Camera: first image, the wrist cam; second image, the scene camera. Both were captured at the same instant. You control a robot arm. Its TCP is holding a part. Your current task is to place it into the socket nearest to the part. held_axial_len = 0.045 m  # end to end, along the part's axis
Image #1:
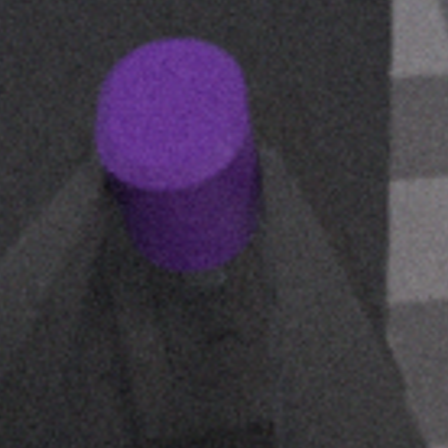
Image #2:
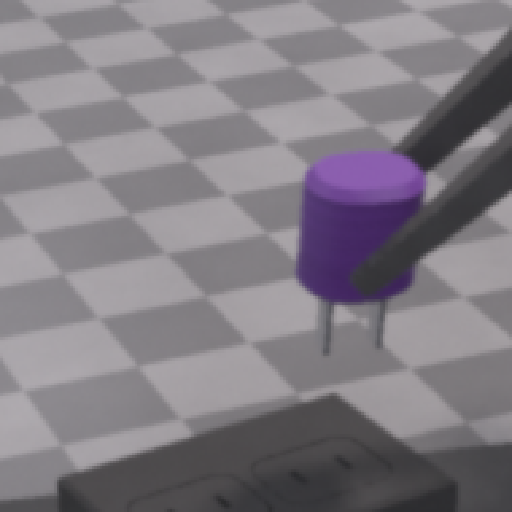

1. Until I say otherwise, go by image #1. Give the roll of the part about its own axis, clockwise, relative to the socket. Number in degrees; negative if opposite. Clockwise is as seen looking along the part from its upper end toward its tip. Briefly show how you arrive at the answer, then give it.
Across its tip, its midline runs from [190, 252] to [224, 251]
Matched to the socket, that would run from [190, 256] to [224, 247]
So it's rolled about 14° clockwise
So: 14

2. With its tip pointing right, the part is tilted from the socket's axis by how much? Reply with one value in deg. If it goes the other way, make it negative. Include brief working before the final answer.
Tip at [207, 251]
30 mm back along its center line: [183, 160]
If it were straight, that would be at [204, 151]
The difference has a component of 20.6 px left
At about 6.39 px/mm, that's 20.6 / 6.39 = 3.2 mm
Its upper end leans asin(3.2 / 30) = 6° that way, so its tip points right
So: 6

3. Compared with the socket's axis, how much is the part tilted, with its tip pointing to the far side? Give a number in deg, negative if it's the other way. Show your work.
Tip at [207, 251]
30 mm back along its center line: [183, 160]
If it were straight, that would be at [204, 151]
The difference has a component of 7.1 px to the near side
At about 5.12 px/mm, that's 7.1 / 5.12 = 1.4 mm
Its upper end leans asin(1.4 / 30) = 3° that way, so its tip points to the far side
So: 3

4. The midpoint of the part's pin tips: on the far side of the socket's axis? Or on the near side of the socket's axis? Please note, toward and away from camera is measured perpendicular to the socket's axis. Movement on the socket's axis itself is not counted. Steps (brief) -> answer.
Image #1: tip at [207, 251], socket at [216, 308]
Image #2: tip at [348, 345], socket at [321, 469]
Let g be the gap along the axis, d the offset away from image #1's camera, and s the offset to the right in image #1
s ≈ -1.5 mm
In image #1 it looks 10.1 mm out along the axis: 0.47 g + 0.88 d + 0.01 s = 10.1
In image #2 it looks 28.7 mm out along the axis: 0.86 g - 0.18 d + 0.47 s = 28.7
Solving: g = 32.9 mm, d = -6.1 mm
So: Near side
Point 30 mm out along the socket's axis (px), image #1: [215, 231]
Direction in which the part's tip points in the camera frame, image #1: [0.12, 0.57, 0.81]
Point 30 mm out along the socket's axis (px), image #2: [320, 358]
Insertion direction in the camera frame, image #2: [0.06, 0.84, 0.54]
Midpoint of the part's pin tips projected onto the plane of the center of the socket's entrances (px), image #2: [347, 467]
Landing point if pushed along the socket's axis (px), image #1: [210, 335]

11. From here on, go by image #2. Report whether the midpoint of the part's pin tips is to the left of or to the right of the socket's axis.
Right

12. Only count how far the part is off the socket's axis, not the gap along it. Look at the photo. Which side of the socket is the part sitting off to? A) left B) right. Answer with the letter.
B

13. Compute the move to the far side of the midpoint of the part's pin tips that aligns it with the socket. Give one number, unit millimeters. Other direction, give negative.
-0.8

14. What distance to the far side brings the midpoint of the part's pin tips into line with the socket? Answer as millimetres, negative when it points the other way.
-0.8
